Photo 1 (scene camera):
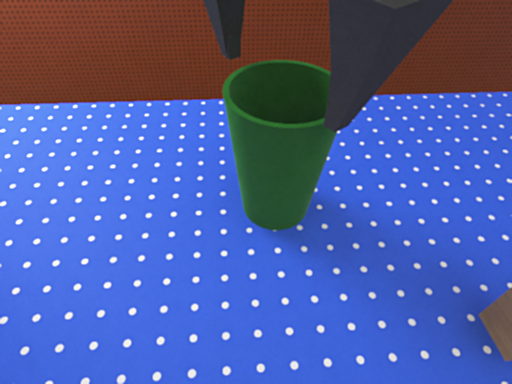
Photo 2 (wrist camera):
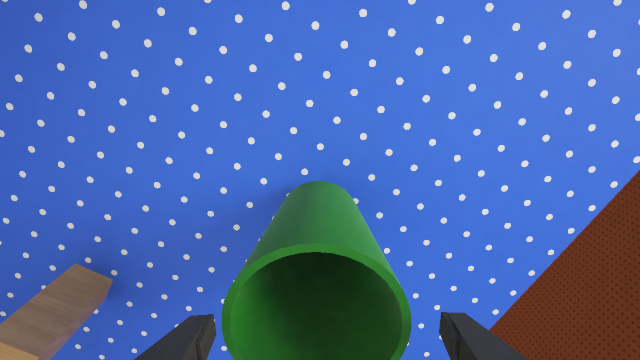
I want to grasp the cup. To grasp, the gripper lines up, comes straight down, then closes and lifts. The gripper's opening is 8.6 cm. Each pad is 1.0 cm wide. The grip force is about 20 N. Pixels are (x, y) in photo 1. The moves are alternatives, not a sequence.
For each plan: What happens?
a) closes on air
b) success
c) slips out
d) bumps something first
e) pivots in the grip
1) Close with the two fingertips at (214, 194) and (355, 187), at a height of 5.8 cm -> c
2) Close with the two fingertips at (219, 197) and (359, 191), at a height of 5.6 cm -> c
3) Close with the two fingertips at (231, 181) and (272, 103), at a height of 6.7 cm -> b
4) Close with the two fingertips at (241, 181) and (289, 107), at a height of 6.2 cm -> b
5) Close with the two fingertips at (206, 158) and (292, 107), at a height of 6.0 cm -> b
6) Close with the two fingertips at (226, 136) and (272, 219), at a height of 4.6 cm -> b
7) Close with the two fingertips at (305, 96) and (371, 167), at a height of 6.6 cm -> c
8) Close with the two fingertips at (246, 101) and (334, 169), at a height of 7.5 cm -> b
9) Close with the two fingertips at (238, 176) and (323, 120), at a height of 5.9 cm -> b
